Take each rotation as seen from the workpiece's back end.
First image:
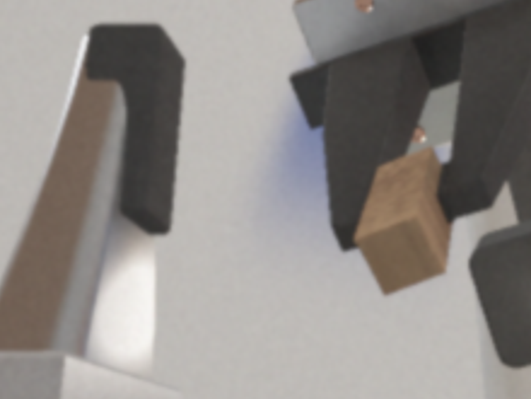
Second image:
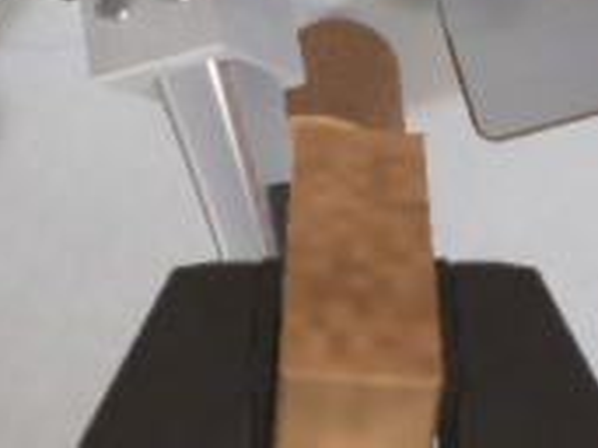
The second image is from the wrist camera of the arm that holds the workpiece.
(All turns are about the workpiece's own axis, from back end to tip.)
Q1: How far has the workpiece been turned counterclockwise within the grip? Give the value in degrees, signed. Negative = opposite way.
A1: -5
